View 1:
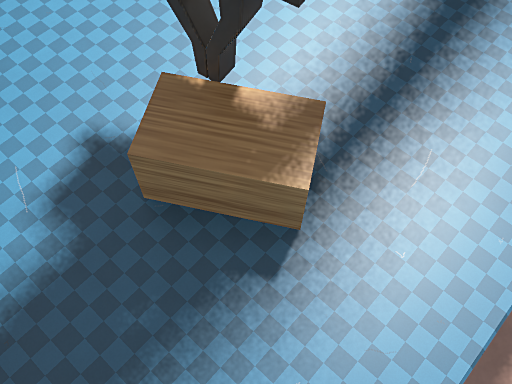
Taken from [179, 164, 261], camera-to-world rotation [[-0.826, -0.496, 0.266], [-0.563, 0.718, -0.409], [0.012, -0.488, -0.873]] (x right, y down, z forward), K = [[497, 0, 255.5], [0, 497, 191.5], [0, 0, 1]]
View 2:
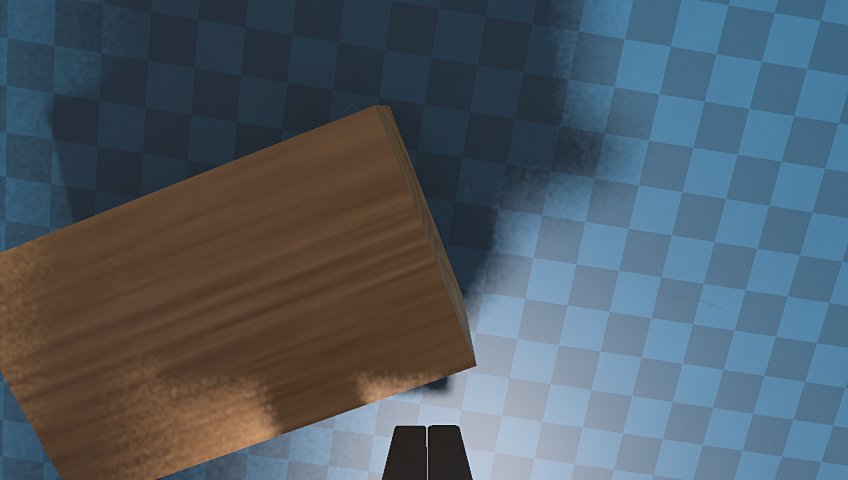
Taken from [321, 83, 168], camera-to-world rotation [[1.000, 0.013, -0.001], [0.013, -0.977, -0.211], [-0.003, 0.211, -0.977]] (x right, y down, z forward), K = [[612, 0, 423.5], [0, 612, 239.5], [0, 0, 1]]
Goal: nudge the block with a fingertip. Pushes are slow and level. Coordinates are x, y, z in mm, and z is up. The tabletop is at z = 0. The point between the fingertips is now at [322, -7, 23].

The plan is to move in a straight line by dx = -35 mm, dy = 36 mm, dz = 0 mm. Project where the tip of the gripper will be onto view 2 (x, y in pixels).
[288, 327]

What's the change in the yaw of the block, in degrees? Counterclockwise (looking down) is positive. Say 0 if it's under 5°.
0
